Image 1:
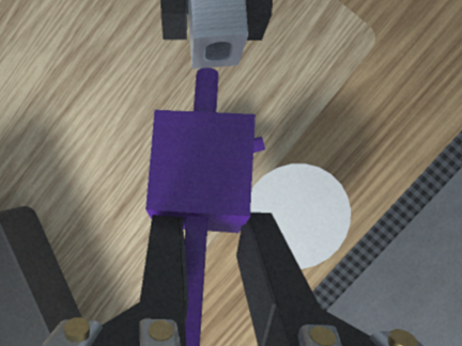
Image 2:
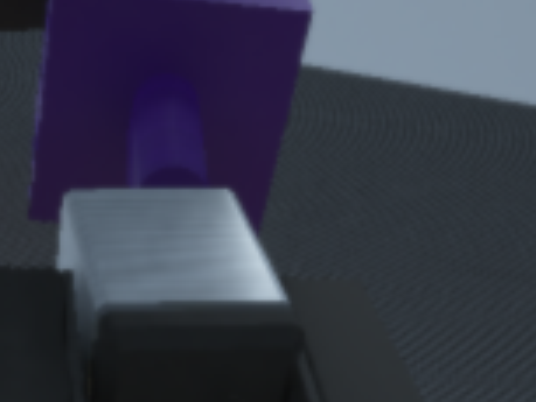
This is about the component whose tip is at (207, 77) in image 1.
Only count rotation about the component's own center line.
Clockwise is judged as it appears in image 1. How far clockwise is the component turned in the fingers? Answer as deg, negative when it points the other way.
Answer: -6.3
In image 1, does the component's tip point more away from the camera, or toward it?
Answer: Away
